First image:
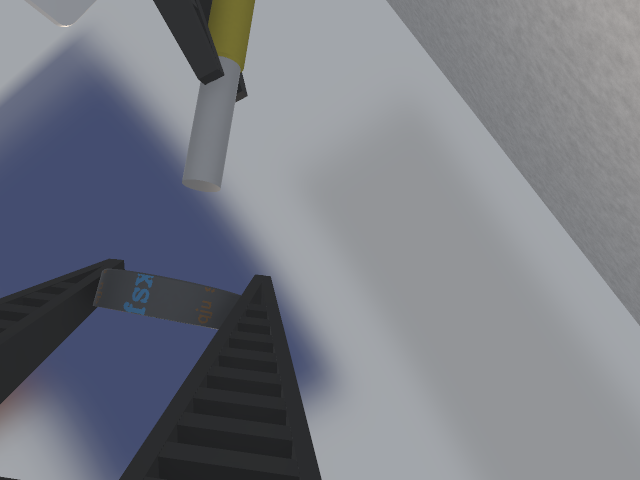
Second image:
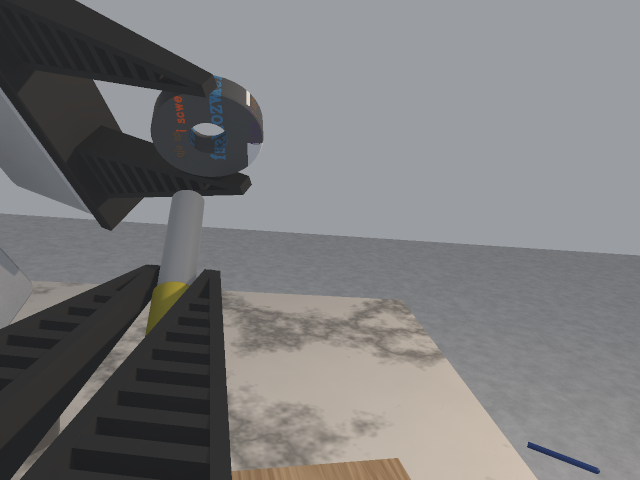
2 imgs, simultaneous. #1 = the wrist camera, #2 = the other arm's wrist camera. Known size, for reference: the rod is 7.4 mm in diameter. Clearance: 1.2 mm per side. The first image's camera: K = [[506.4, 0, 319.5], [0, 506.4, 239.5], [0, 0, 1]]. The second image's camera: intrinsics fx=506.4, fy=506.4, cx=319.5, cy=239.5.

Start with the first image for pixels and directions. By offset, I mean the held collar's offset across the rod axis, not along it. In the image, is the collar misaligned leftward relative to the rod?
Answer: Yes
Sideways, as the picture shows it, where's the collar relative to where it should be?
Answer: Too far left
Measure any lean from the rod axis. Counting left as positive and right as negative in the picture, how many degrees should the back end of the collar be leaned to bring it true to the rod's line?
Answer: -3°
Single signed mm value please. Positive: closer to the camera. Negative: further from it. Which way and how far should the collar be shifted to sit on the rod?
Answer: 4.8
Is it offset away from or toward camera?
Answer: Away
